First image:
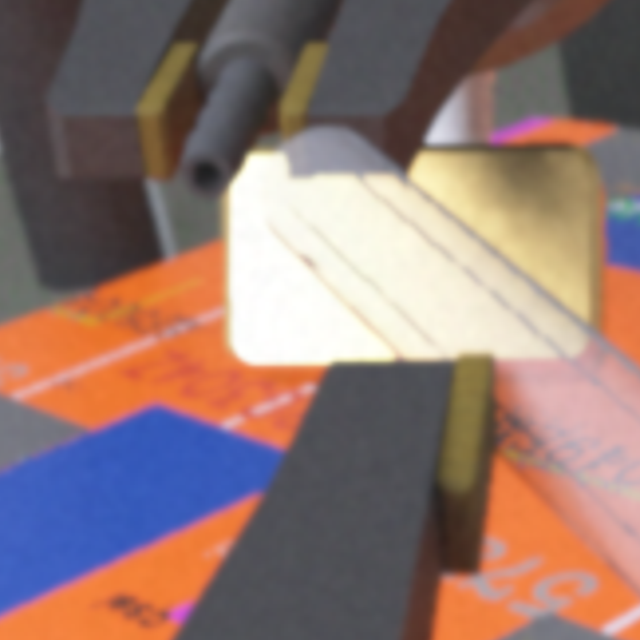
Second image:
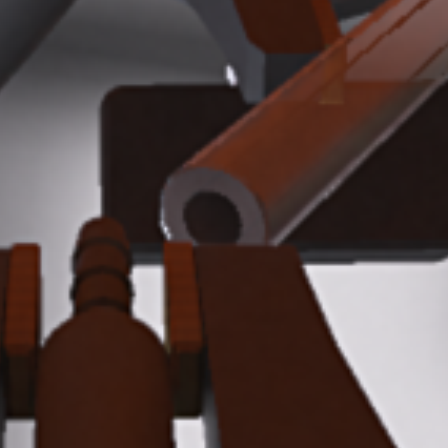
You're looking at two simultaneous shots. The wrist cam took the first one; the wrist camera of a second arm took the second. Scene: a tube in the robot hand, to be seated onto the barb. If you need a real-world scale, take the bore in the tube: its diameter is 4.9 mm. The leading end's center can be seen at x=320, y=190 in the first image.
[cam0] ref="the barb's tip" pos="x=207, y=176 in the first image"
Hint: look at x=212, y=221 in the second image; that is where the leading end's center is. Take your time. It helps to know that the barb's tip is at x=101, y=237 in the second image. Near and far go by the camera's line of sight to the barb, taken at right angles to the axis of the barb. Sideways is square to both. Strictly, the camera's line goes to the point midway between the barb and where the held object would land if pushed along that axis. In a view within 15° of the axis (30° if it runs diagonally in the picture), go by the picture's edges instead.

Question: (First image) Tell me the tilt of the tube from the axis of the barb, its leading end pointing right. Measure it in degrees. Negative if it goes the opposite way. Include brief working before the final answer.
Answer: Leading end at x=320, y=190
30 mm back along its center line: x=521, y=371
If it were straight, that would be at x=247, y=401
The difference has a component of 242.5 px right
At about 17.63 px/mm, that's 242.5 / 17.63 = 13.8 mm
Its back end leans asin(13.8 / 30) = 27° that way, so its leading end points left
Final answer: -27

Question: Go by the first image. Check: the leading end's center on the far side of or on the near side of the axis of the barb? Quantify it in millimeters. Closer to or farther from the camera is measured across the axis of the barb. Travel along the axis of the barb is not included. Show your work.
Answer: Leading end at x=320, y=190, barb at x=207, y=176
Gap along the axis ≈ 2.3 mm
Pushed straight on, it lands at x=325, y=177
Its miss has a component of 47.2 px to the near side
Scale that way ≈ 13.25 px/mm
Offset = 47.2 / 13.25 = 3.6 mm
Final answer: 3.6 mm to the near side
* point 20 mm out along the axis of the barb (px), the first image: x=147, y=303
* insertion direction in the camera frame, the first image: [0.02, -0.56, 0.83]
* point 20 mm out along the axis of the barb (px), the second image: x=100, y=128
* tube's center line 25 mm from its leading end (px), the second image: x=344, y=103
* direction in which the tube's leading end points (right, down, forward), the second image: [-0.51, 0.48, -0.71]
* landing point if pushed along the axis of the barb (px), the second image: x=214, y=235

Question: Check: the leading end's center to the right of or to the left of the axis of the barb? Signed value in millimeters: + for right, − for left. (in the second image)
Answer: 8.2

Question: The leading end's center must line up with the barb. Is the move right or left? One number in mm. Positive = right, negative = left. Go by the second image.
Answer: -8.2
